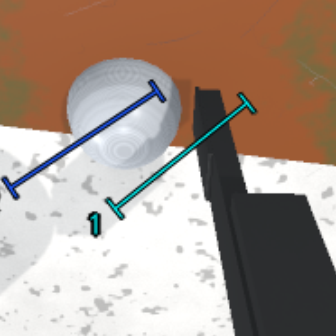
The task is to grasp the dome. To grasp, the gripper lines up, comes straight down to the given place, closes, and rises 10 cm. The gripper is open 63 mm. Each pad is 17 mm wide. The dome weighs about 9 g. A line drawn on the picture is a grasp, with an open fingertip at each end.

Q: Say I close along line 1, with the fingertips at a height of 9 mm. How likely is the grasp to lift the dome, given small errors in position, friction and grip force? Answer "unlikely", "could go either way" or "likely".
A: unlikely
